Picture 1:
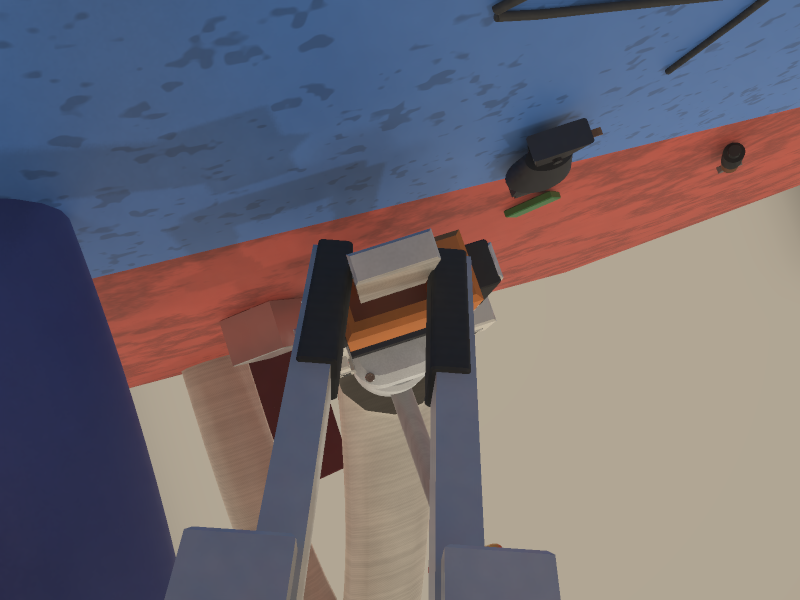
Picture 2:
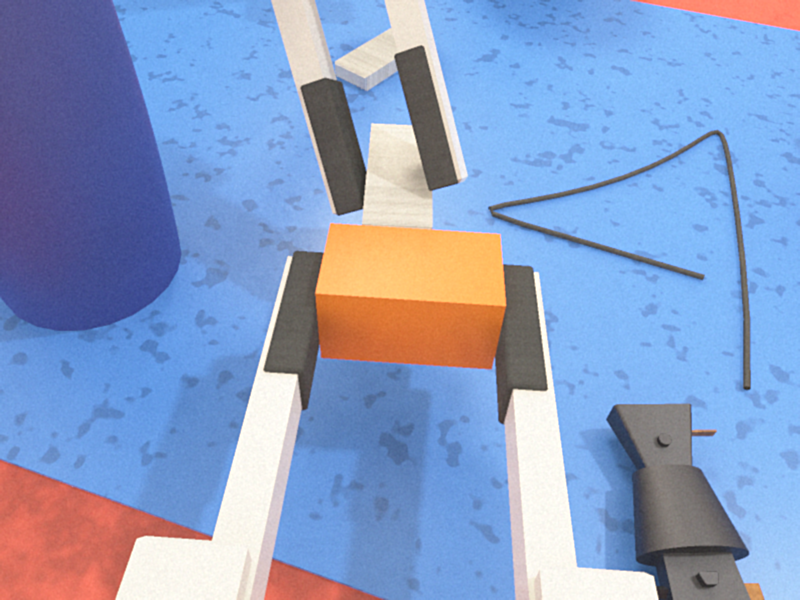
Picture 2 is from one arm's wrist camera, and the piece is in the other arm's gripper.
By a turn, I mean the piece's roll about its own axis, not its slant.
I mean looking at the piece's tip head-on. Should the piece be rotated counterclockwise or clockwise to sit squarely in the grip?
Counterclockwise
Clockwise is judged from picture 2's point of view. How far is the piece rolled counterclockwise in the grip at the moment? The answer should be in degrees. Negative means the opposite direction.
-22.2
